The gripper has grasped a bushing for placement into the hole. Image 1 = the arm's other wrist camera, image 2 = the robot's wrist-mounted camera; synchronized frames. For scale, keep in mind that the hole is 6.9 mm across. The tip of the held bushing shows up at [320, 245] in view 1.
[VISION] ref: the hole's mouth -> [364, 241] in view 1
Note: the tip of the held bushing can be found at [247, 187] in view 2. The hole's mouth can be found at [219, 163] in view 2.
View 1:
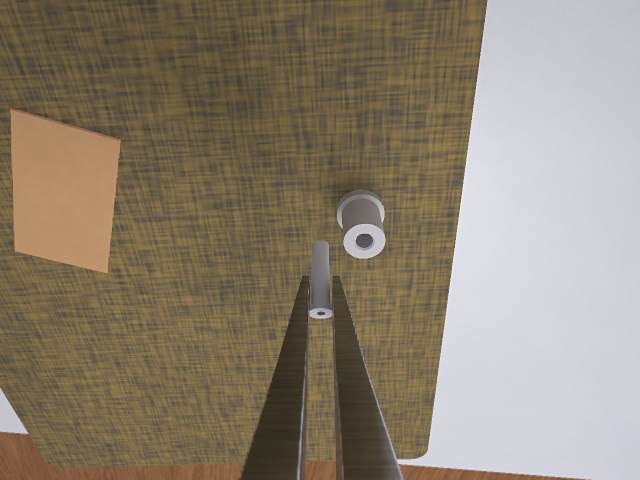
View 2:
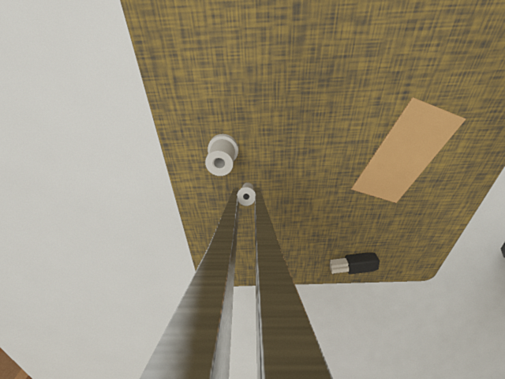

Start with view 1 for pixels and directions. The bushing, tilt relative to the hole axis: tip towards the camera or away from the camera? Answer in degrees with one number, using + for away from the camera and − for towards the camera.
-23
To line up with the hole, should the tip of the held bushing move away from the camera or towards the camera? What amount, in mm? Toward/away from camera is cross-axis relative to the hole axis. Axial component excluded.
Away, 10 mm
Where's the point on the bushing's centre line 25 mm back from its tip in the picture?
[320, 309]
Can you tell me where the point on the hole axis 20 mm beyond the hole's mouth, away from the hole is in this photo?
[368, 272]
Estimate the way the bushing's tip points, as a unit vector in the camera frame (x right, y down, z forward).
[-0.01, -0.83, 0.56]
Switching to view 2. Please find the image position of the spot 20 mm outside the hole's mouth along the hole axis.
[214, 180]
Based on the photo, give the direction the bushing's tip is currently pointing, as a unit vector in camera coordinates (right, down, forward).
[0.00, -0.15, 0.99]
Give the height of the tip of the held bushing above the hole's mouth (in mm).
14 mm
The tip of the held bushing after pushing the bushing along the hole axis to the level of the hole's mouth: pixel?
[248, 175]
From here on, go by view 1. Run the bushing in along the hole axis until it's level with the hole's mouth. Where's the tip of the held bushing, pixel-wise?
[320, 224]
